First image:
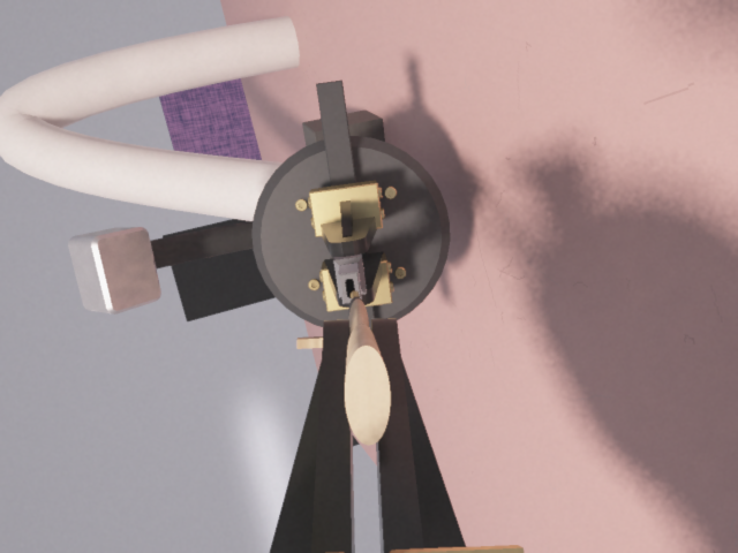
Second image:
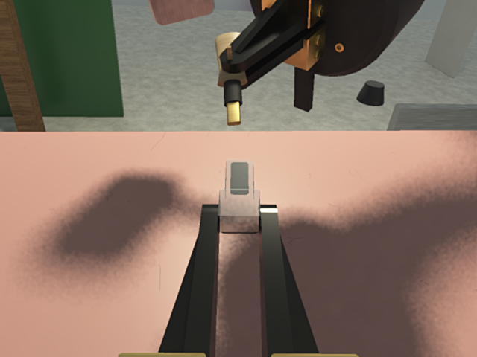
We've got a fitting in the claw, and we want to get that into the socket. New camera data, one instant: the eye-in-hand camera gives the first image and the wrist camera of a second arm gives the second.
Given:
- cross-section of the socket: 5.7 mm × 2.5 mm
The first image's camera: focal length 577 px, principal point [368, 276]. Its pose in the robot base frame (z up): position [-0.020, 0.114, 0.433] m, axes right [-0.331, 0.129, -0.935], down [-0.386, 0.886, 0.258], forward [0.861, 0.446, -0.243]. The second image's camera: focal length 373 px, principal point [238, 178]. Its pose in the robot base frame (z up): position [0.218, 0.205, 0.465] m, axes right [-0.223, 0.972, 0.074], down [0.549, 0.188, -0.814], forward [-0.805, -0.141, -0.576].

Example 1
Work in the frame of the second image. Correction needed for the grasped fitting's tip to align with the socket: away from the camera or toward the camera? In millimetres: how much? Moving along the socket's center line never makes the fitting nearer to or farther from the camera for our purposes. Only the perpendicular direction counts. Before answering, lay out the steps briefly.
The second image: tip at [234, 123], socket at [239, 164]
The first image: tip at [355, 300], socket at [350, 288]
Let g be the gap along the axis, d the offset away from the second image's camera, and s the offset to the right in the second image
s ≈ -2.1 mm
In the second image it looks 14.8 mm out along the axis: 0.75 g - 0.66 d - 0.01 s = 14.8
In the first image it looks 1.2 mm across the axis (right is positive): 0.99 d + 0.15 s = 1.2
Solving: g = 21.1 mm, d = 1.5 mm
Answer: 1.5 mm toward
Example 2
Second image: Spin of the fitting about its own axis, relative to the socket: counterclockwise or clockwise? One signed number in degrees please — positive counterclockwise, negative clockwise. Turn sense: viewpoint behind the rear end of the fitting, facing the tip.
-5
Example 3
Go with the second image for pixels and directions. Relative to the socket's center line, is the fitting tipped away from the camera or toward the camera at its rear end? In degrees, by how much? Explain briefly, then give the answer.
Tip at [234, 123]
50 mm back along its center line: [230, 50]
If it were straight, that would be at [235, 47]
The difference has a component of 2.8 px away from the camera
At about 2.01 px/mm, that's 2.8 / 2.01 = 1.4 mm
Its rear end leans asin(1.4 / 50) = 2° that way, so its tip points toward the camera
Answer: 2° away
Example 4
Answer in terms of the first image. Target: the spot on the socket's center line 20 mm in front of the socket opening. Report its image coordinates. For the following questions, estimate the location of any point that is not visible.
[350, 308]
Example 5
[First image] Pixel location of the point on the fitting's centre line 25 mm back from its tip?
[358, 328]
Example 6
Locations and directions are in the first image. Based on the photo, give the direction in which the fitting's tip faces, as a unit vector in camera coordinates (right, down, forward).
[-0.05, -0.18, 0.98]
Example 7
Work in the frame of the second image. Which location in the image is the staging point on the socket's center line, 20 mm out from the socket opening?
[239, 122]
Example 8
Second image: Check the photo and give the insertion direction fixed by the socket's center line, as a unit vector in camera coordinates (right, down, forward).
[-0.01, 0.77, -0.63]
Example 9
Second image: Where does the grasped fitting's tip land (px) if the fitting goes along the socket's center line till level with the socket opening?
[233, 167]
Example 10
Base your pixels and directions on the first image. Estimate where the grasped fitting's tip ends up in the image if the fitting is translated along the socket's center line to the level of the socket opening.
[354, 280]
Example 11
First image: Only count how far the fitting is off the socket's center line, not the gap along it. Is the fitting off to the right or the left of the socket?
It's off to the right.
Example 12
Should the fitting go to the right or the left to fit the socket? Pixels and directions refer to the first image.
It should go to the left.
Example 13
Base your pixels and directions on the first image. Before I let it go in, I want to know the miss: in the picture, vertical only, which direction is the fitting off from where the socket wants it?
Up
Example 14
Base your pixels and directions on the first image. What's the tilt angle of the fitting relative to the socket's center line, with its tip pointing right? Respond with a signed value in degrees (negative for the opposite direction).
-1
